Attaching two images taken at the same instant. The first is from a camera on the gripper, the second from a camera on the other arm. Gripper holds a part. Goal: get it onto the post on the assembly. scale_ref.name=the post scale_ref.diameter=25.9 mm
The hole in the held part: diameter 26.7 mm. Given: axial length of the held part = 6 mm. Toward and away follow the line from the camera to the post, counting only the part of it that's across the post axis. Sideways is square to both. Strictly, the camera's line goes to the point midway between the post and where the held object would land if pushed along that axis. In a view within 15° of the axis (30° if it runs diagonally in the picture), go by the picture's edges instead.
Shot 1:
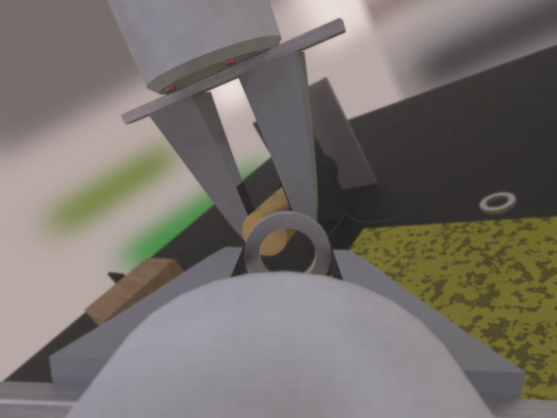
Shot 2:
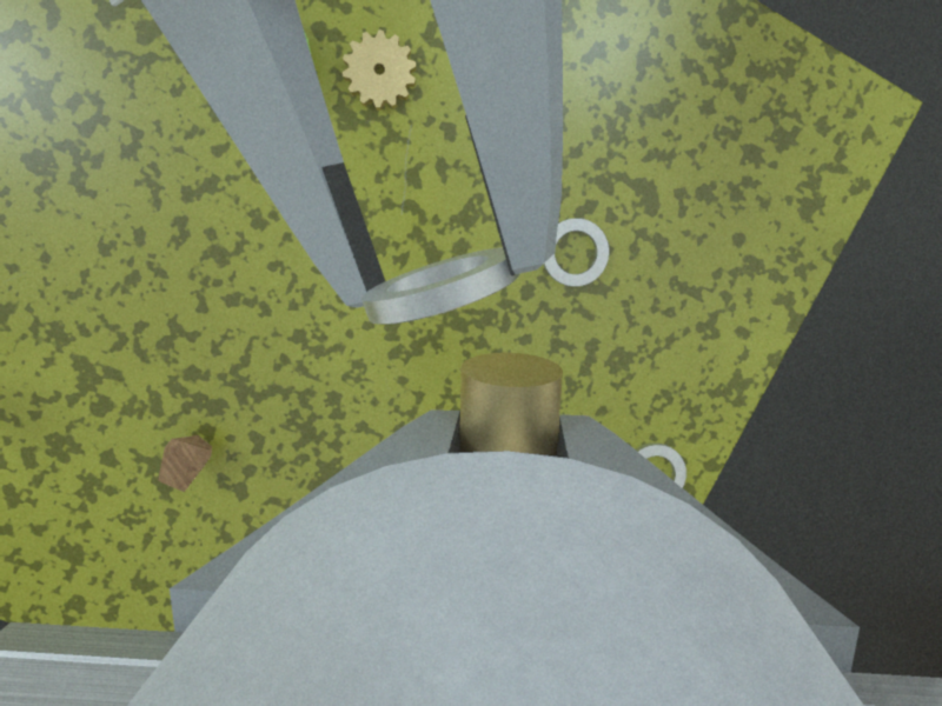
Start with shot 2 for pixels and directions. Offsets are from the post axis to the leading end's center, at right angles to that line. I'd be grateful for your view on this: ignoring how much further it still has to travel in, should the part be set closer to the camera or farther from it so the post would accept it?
closer

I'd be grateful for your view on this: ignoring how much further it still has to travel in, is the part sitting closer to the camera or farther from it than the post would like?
farther

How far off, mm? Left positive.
17.6 mm

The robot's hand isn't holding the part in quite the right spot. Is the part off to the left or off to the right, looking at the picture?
It's off to the left.

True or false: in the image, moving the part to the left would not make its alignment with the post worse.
False

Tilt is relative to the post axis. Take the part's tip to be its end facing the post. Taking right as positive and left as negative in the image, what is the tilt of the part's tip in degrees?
18°

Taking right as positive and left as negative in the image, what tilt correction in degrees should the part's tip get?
-18°

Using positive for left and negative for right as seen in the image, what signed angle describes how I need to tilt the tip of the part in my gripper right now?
18°
